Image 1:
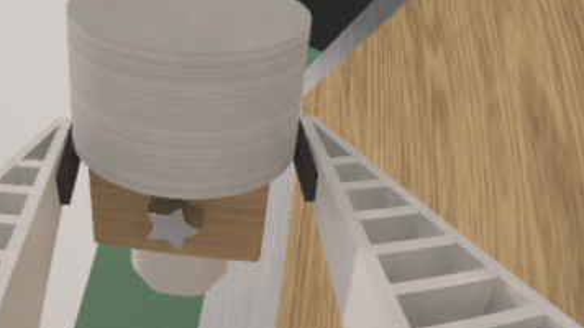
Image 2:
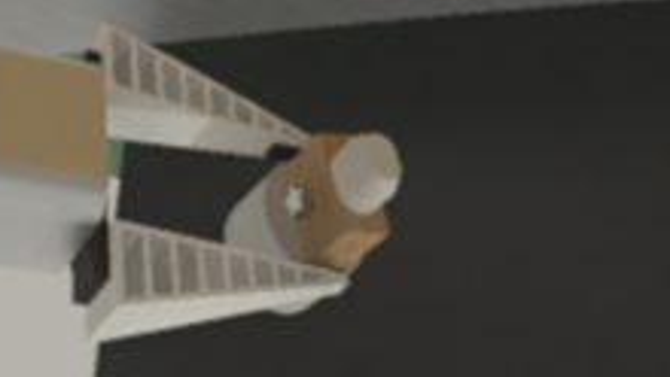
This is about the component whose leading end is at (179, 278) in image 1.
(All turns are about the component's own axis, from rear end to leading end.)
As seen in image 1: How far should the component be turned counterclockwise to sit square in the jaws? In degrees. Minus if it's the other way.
+8
